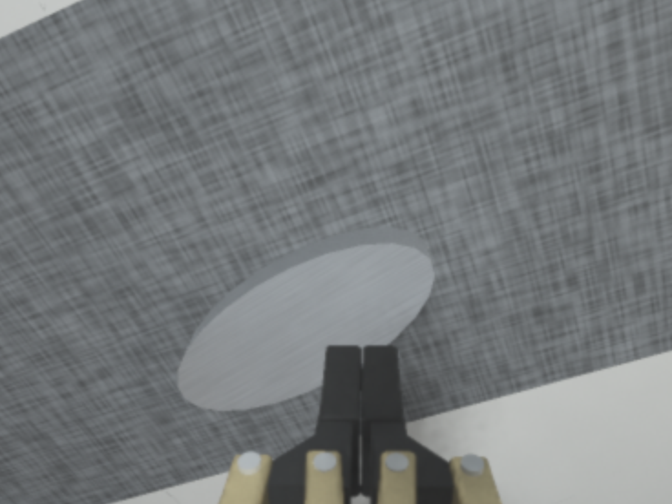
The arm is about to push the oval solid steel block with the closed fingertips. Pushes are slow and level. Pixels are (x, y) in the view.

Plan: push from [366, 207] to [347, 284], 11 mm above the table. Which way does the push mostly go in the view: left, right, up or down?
down

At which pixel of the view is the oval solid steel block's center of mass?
[300, 324]

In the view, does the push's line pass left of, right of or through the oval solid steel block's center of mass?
Right of it

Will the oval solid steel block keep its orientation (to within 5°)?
No
